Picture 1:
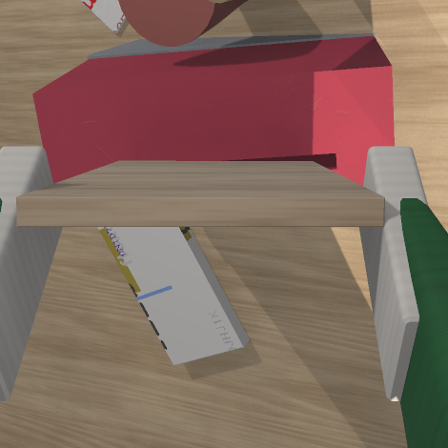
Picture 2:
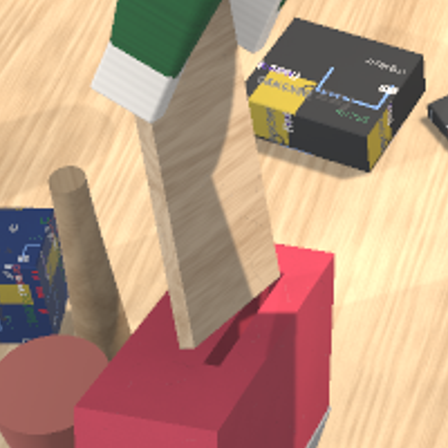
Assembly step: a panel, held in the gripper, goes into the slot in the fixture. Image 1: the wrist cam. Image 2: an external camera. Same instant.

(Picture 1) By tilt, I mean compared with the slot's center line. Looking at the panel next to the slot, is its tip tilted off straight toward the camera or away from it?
Its tip is tilted off away from the camera.
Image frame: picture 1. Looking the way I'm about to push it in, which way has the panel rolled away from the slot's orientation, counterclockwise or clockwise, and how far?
Clockwise, 5°.
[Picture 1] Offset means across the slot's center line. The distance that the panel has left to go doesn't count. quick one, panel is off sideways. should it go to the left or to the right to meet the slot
to the right
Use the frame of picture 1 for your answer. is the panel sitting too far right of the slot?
no
